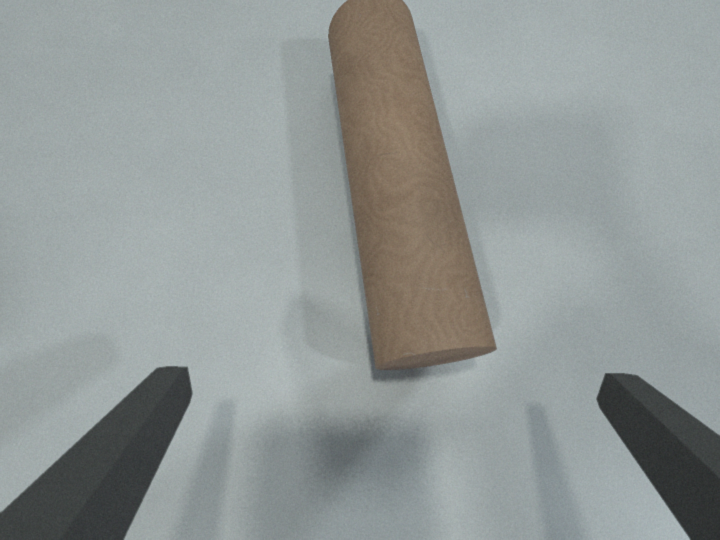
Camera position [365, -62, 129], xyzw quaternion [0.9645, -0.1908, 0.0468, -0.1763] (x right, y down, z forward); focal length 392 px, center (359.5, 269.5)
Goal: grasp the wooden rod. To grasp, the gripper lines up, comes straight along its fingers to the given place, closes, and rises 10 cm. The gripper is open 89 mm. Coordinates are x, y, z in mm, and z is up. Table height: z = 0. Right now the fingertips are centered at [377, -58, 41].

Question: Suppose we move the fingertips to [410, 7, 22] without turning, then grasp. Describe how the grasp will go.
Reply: It's held firmly, and lifts cleanly.
